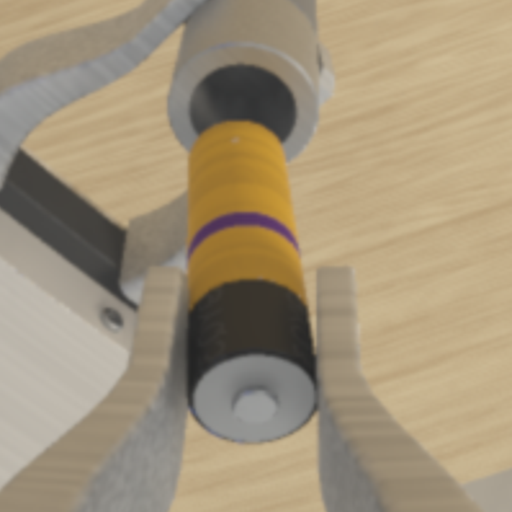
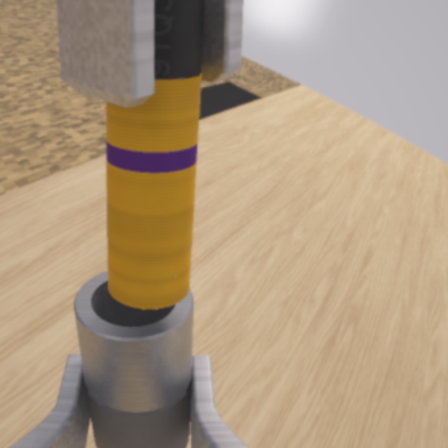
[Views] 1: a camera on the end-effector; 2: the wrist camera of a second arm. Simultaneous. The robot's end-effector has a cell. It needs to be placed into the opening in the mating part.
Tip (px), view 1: (236, 162)
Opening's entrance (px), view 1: (242, 112)
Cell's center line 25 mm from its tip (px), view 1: (244, 263)
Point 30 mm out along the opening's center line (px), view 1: (230, 234)
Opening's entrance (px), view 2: (133, 298)
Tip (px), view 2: (148, 288)
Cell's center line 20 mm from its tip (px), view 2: (151, 181)
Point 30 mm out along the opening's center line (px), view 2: (126, 150)
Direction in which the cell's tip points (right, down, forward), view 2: [-0.04, 0.92, 0.40]
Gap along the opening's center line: 5.8 mm
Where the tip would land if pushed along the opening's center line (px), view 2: (149, 313)
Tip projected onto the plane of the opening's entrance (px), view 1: (238, 141)
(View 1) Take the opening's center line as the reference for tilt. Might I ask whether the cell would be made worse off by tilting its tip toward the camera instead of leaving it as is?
No
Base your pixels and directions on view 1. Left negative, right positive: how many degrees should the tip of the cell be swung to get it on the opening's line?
5°
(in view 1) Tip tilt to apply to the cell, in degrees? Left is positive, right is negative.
-5°
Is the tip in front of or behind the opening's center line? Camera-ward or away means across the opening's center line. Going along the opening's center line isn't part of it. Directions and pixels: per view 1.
Behind
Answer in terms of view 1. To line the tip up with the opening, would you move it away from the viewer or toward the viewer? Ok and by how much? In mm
5.2 mm toward
